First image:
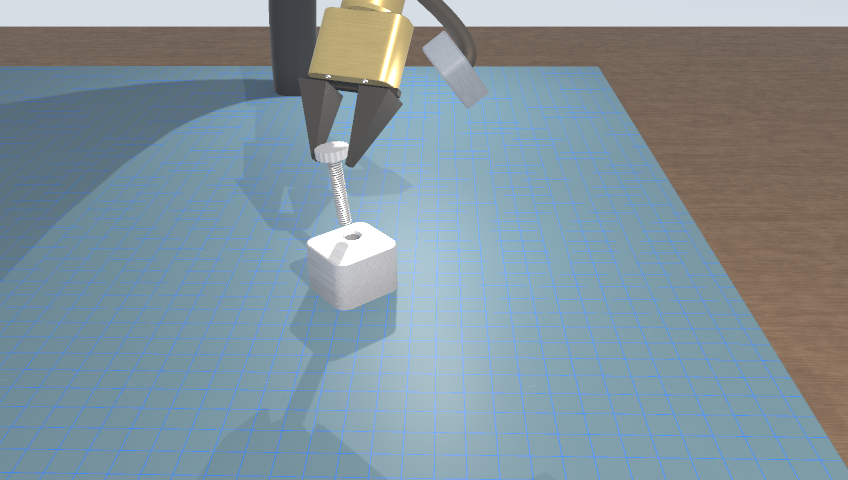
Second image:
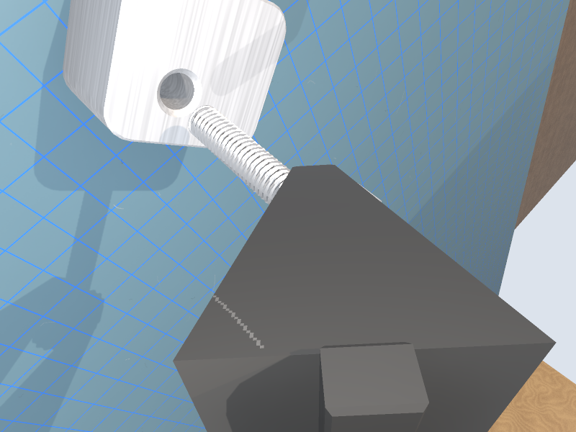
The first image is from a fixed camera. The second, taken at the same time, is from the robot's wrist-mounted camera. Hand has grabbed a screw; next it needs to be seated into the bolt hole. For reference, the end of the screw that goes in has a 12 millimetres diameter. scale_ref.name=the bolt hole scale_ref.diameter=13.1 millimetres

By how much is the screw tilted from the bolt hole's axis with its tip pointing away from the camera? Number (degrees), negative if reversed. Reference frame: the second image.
-6
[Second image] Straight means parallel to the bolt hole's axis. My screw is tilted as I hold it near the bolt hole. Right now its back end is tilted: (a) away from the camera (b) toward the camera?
a
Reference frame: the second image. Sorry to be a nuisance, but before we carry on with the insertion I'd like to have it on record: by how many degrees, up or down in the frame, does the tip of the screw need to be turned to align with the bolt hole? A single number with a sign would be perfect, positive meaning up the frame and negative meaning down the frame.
-4°
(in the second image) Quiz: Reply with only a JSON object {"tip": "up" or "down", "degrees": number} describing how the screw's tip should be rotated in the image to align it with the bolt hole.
{"tip": "down", "degrees": 4}
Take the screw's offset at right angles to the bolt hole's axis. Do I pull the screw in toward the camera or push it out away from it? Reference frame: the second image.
Pull it in toward the camera, 5.1 mm.
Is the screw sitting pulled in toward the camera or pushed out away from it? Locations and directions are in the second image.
Pushed out away from the camera, 5.1 mm.
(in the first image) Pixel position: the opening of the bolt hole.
(352, 235)
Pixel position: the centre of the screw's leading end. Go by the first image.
(345, 222)
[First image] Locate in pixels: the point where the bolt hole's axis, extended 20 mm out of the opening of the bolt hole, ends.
(351, 214)
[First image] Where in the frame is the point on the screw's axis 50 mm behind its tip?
(335, 168)
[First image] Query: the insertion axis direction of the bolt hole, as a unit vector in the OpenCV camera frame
[0.01, 0.88, 0.48]
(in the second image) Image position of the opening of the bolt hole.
(180, 93)
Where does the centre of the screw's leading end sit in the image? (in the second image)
(202, 120)
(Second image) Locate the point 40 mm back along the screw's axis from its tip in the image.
(276, 184)
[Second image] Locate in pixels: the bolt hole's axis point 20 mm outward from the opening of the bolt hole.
(210, 114)
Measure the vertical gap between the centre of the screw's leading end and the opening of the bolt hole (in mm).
11.9 mm
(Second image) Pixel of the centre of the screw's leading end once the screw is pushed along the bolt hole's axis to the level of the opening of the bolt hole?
(185, 108)
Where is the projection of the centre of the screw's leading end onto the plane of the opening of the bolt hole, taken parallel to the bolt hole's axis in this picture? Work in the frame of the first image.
(345, 234)
